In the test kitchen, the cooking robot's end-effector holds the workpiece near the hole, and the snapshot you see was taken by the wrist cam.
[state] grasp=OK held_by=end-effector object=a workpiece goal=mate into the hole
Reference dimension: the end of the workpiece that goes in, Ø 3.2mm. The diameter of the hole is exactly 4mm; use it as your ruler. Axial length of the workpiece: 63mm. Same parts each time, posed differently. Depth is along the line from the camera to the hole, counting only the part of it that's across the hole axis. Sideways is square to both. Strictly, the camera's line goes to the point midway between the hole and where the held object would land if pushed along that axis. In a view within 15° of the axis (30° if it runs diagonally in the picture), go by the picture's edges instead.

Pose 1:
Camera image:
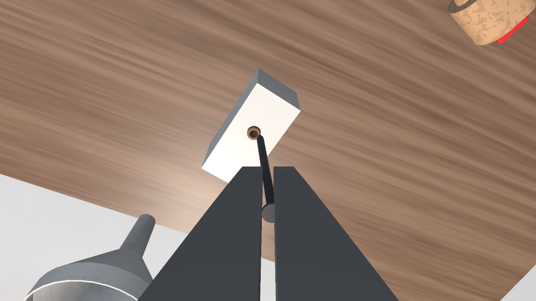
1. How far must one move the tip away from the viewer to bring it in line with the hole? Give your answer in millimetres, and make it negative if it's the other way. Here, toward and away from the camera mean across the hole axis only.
1.3
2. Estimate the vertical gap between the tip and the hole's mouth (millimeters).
3.2

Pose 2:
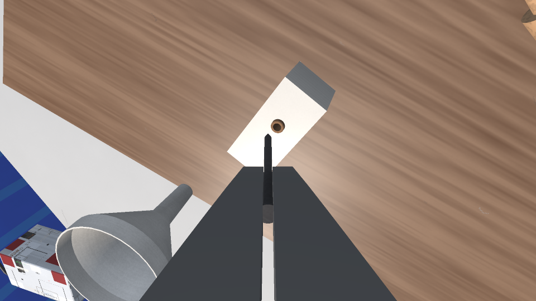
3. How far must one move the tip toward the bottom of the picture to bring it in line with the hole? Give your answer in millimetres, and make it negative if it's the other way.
-1.5
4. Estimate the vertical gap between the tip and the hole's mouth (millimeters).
5.3

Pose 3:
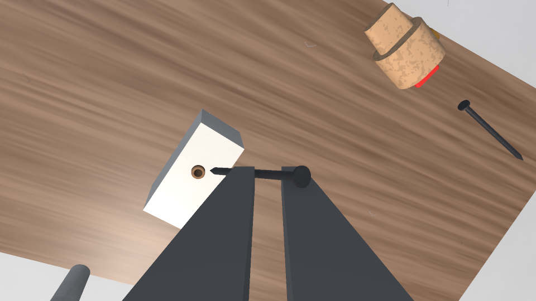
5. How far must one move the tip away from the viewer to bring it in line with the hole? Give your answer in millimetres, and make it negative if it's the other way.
4.0
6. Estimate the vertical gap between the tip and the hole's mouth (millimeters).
6.3

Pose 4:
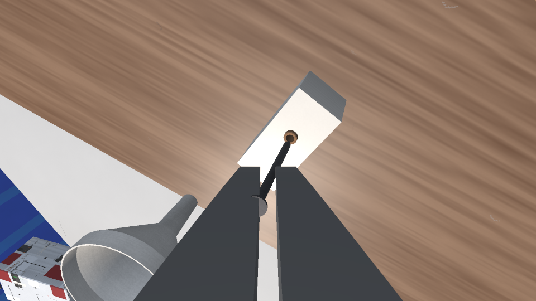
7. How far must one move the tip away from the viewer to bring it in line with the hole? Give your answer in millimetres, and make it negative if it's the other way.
-1.5
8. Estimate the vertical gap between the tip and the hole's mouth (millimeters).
0.2

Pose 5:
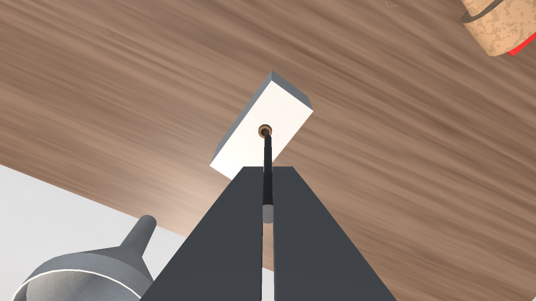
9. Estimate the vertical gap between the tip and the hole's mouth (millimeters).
2.2

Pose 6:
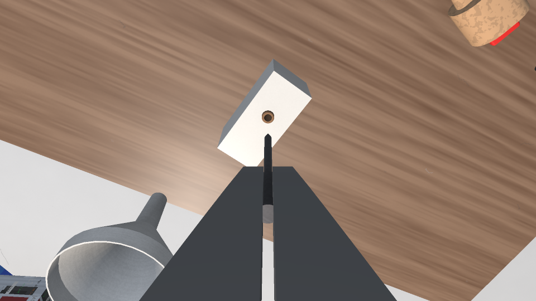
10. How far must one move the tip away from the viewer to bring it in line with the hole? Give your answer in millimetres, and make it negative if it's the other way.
0.0
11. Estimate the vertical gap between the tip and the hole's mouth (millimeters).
21.2

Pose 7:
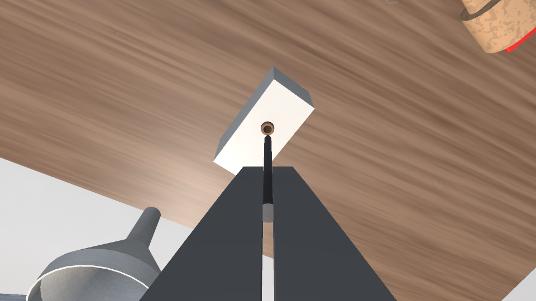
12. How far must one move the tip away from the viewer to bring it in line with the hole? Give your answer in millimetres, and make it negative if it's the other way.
0.0
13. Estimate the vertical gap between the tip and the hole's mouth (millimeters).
6.8

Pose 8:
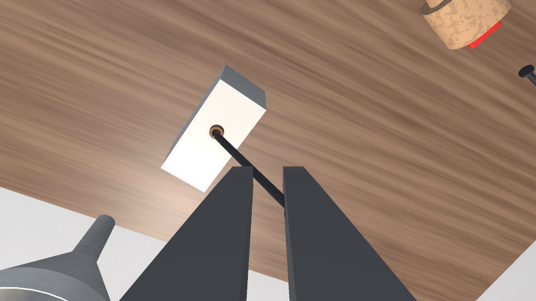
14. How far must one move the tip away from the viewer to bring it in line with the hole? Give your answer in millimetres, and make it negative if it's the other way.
0.1
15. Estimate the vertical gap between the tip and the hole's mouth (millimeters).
0.4
